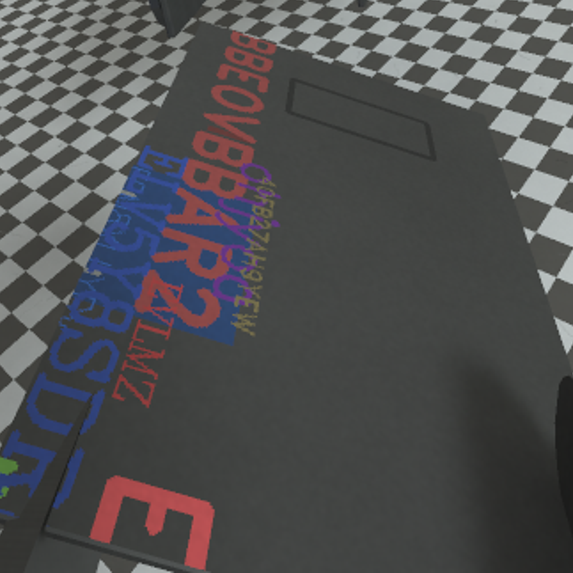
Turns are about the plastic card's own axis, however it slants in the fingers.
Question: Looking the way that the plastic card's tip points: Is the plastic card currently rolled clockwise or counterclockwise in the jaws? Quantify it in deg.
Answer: Clockwise, 19°
